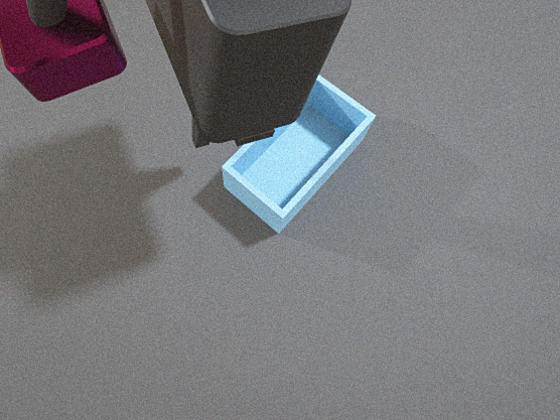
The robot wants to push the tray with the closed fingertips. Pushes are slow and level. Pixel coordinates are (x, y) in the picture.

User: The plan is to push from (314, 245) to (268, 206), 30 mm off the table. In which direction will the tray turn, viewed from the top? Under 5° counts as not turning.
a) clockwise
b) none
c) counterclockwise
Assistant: a
